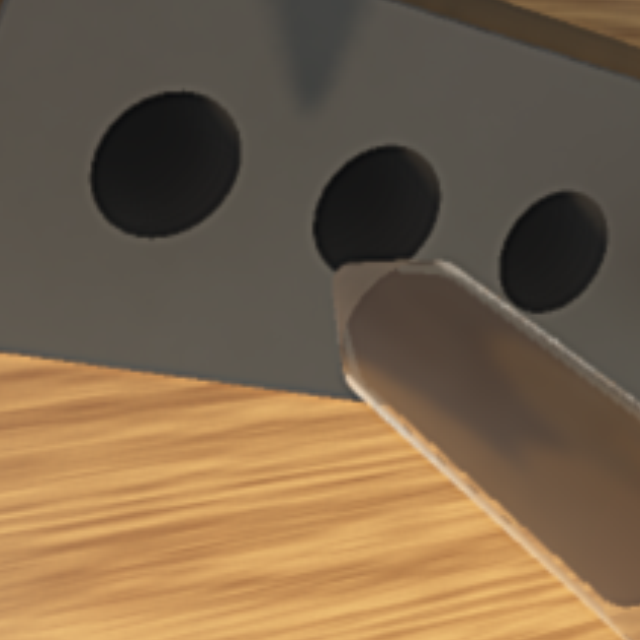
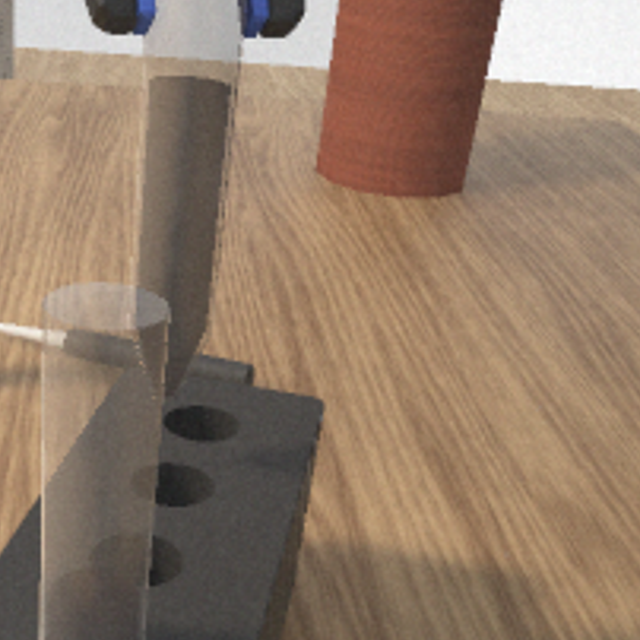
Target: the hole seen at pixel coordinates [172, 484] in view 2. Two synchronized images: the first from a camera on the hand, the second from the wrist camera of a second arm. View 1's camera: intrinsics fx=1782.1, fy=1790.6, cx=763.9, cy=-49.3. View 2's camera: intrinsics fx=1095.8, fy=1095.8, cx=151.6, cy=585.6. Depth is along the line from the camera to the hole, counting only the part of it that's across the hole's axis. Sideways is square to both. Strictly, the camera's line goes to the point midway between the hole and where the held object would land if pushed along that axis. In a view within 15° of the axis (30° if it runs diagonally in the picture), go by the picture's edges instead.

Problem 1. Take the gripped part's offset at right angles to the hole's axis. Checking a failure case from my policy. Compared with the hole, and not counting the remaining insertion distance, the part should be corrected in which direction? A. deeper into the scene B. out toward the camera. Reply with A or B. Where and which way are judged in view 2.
B
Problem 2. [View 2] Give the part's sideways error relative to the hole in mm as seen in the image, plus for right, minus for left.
-2.6 mm
